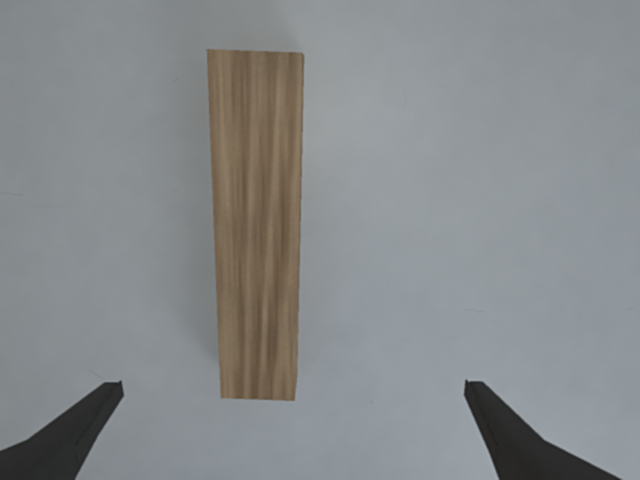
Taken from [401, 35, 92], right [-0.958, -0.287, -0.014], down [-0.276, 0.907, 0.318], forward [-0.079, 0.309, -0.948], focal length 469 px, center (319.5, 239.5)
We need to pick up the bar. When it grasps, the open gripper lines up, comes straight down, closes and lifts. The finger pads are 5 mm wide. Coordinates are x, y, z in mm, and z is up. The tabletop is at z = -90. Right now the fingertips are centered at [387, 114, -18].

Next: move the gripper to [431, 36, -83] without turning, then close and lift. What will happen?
It's held firmly, and lifts cleanly.

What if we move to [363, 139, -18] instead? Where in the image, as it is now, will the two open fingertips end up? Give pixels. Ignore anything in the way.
[189, 476] and [507, 476]

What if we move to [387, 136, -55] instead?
[155, 374] and [412, 373]

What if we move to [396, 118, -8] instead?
[70, 415] and [433, 414]
